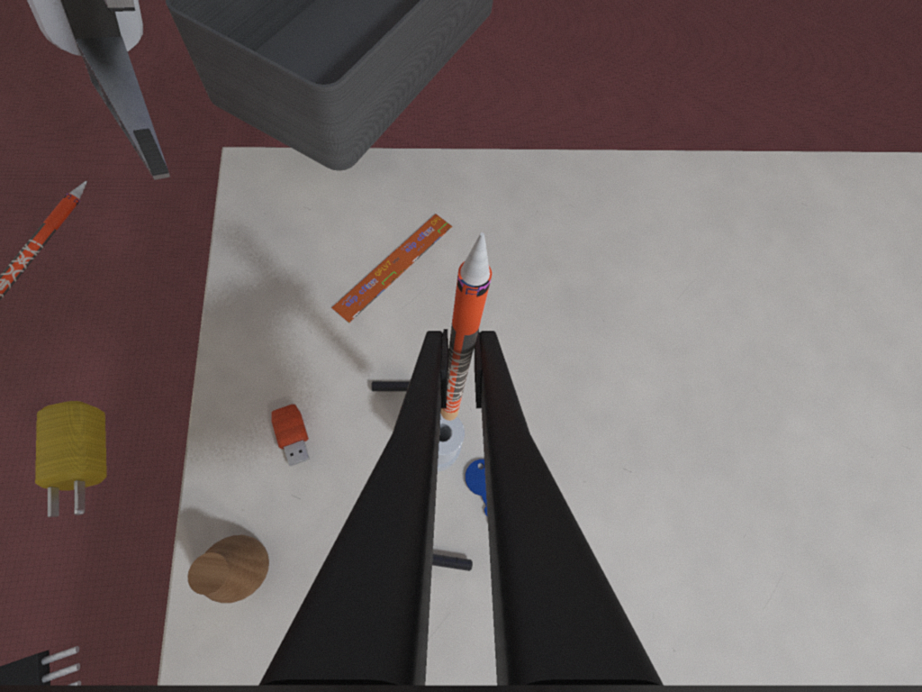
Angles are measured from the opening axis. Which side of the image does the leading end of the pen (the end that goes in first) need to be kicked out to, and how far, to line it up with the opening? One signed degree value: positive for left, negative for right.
2°
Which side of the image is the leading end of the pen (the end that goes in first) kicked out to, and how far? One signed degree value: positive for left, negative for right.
-2°
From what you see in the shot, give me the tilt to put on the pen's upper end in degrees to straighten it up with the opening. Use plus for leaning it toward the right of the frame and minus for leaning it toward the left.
2°
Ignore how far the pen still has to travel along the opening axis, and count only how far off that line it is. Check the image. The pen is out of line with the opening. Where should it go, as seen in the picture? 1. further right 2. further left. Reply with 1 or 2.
2
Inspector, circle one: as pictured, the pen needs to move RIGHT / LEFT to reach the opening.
Left
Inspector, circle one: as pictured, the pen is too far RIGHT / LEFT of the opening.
Right
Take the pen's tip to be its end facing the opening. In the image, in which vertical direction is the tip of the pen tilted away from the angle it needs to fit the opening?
Down
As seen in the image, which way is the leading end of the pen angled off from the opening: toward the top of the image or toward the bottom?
bottom
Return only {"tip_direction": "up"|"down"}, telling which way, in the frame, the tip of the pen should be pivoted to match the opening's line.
{"tip_direction": "up"}
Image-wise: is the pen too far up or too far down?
Too far up
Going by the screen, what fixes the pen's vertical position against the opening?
Bring it lower
